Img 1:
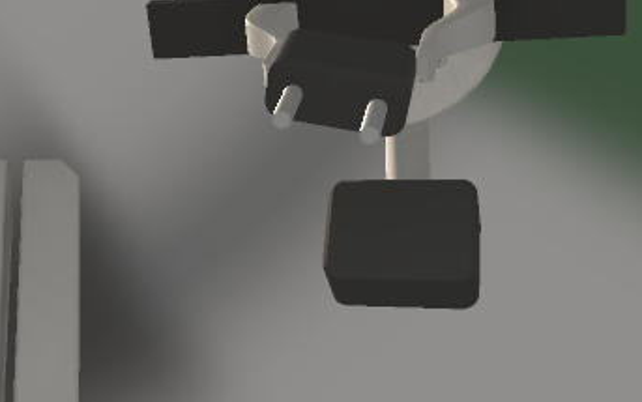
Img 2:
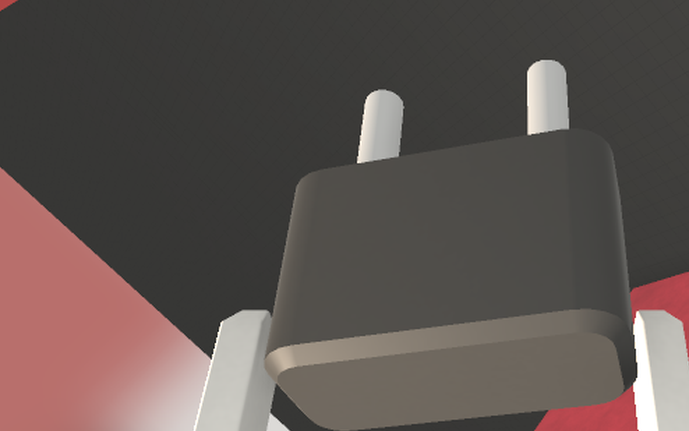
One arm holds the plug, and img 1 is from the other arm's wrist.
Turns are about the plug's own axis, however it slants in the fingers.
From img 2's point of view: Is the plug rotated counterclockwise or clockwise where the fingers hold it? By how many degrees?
13° counterclockwise
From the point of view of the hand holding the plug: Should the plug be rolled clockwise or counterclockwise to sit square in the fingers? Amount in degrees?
13° clockwise
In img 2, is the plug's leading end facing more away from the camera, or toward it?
Away
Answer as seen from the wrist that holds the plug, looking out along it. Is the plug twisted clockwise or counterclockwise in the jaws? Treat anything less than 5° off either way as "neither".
Counterclockwise
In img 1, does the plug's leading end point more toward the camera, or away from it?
Toward
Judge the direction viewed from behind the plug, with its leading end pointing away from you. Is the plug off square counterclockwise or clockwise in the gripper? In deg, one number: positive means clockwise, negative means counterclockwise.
-13
